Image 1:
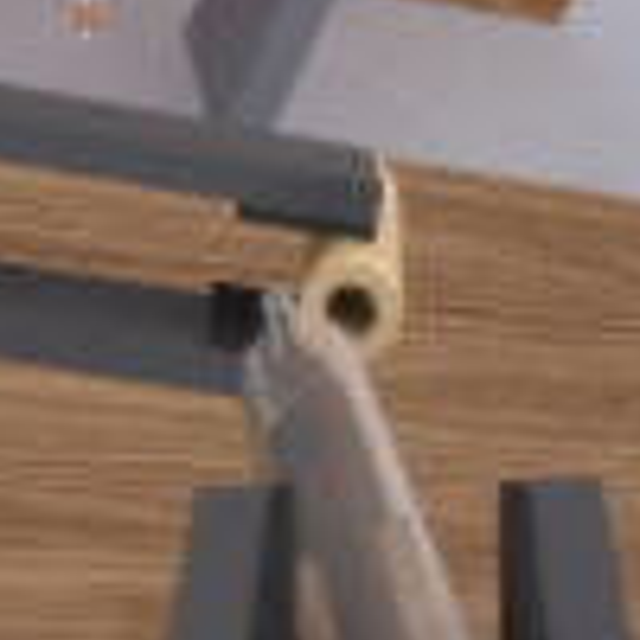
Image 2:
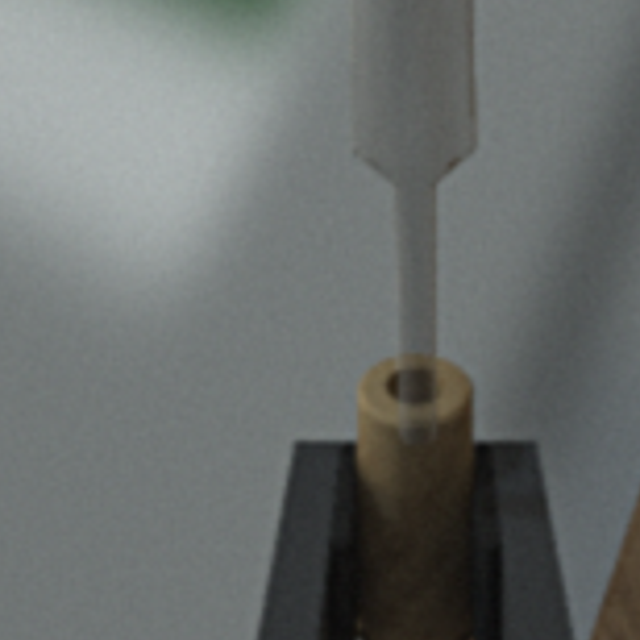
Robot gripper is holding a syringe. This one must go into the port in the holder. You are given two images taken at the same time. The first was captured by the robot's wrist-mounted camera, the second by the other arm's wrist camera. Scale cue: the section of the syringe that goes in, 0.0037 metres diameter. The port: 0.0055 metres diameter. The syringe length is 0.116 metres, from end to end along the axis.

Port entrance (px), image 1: (349, 313)
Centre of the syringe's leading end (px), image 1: (277, 302)
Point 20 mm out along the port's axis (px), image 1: (345, 378)
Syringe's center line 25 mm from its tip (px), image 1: (301, 387)
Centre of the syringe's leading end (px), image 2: (417, 435)
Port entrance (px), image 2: (415, 385)
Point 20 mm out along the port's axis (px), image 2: (415, 170)
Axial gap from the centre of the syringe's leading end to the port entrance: 0.4 mm
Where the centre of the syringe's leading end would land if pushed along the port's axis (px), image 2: (417, 439)
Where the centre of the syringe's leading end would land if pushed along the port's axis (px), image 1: (277, 301)
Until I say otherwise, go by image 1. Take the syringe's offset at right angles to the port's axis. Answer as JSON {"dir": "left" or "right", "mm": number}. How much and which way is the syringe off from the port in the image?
{"dir": "left", "mm": 7.2}
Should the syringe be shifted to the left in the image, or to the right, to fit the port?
It should be shifted to the right.
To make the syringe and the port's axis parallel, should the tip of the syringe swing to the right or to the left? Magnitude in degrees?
Right, 8°
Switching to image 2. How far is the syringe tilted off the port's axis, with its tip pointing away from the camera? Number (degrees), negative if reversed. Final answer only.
-8
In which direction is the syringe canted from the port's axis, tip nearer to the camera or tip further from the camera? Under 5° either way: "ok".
Nearer
